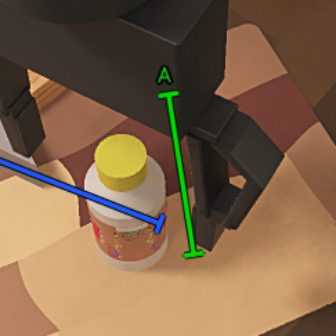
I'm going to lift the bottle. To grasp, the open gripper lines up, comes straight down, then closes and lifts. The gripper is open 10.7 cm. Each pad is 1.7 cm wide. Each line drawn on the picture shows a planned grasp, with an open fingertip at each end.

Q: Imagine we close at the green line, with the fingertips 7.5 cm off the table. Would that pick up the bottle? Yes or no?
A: No
